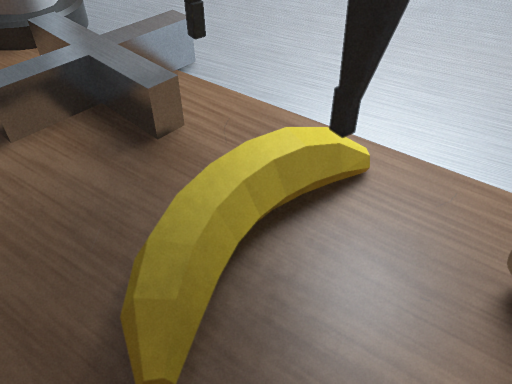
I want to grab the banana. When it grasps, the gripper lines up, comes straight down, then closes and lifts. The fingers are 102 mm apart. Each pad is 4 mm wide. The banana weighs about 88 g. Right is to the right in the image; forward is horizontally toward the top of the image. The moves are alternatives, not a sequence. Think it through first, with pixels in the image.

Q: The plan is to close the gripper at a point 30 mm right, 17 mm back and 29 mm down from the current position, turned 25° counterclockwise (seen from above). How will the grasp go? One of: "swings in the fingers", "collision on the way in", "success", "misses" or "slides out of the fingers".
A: Open fingertips: (229, 120) and (429, 182)
Their height above the table: 18 mm
Way in: clear.
The fingers overlap it by 10 mm from their tips.
They meet a corner or a slope.
That's too steep for friction to hold.
Answer: slides out of the fingers

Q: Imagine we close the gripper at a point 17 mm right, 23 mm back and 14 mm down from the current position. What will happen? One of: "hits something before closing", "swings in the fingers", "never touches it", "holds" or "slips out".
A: Open fingertips: (231, 83) and (383, 191)
Their height above the table: 34 mm
Way in: clear.
Between the pads: nothing. They close 4 mm short of it.
Answer: never touches it
